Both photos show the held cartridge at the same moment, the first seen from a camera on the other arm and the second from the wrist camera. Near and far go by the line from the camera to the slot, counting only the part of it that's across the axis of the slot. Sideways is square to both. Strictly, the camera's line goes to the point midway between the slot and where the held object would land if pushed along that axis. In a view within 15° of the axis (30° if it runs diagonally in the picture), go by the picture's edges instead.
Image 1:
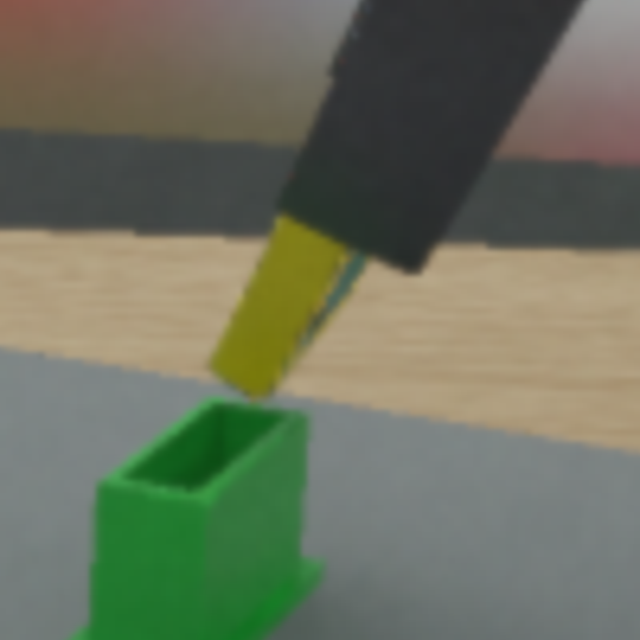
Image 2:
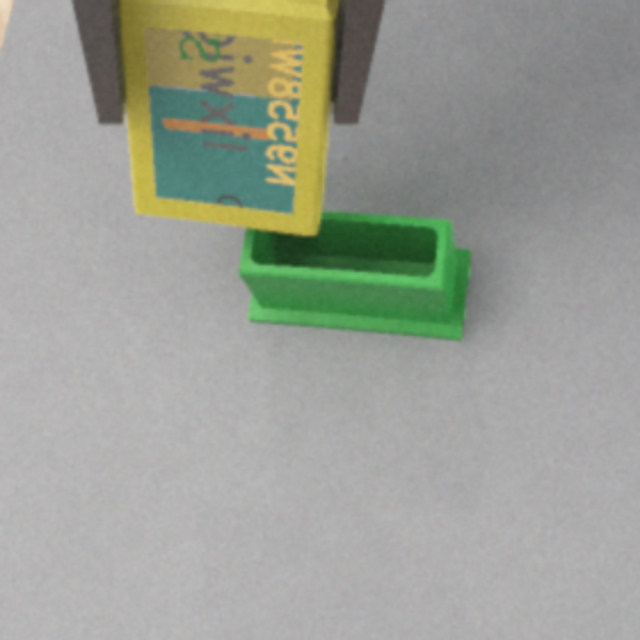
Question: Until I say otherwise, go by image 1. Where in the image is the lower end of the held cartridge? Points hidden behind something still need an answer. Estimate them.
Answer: (276, 339)
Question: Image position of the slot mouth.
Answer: (207, 444)
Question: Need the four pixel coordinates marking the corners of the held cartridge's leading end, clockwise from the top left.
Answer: (296, 280), (335, 303), (255, 402), (212, 376)
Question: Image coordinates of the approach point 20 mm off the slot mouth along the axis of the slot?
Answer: (219, 243)
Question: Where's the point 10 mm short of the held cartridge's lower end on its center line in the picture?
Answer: (316, 261)
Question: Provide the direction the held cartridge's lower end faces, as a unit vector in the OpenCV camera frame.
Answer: [-0.36, 0.78, 0.51]
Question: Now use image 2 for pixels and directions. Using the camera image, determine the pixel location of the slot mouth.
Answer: (343, 245)
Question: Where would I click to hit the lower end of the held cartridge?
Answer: (228, 214)
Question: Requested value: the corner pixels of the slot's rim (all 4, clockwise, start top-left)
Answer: (257, 215), (439, 227), (433, 278), (249, 264)
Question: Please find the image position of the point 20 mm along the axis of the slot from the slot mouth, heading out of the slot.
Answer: (320, 188)
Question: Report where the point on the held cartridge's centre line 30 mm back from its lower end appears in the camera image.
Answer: (228, 45)
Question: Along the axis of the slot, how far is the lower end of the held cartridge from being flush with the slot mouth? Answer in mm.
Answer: 7 mm
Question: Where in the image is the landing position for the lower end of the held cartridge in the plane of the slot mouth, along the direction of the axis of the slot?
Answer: (239, 231)
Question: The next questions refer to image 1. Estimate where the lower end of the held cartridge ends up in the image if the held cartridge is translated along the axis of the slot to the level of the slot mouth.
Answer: (272, 402)
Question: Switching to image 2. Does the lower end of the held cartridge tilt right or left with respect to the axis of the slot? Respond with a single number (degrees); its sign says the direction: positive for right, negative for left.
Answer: -21.1
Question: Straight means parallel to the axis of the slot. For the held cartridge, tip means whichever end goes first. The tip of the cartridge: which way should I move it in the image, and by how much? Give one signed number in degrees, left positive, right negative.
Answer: -21.1°
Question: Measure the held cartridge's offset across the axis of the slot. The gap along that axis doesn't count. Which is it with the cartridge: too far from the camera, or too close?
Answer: Too far from the camera, 10 mm.
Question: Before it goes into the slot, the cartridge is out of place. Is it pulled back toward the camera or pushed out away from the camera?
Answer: Pushed out
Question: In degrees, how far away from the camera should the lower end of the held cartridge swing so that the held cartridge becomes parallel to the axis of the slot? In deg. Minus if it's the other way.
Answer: +15.9
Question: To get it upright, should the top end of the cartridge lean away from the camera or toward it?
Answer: toward
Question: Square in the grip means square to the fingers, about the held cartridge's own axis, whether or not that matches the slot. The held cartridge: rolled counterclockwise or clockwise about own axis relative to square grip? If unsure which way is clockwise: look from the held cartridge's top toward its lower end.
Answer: clockwise
